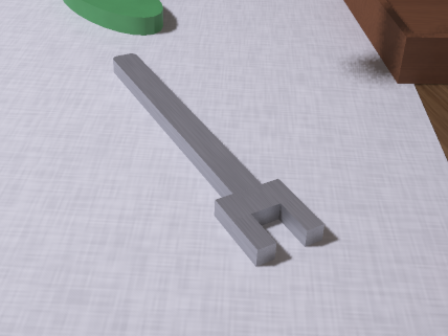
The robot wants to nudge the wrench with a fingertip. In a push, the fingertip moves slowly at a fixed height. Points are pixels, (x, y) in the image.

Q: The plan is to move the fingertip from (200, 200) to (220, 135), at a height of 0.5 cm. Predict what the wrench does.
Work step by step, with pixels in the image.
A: In the image, it goes mostly up.
The center of mass is at (197, 143).
The push's line passes right of the center of mass.
Pushing up, right of the center of mass, turns it counterclockwise.
Answer: It slides, and turns counterclockwise by about 15° (seen from above).
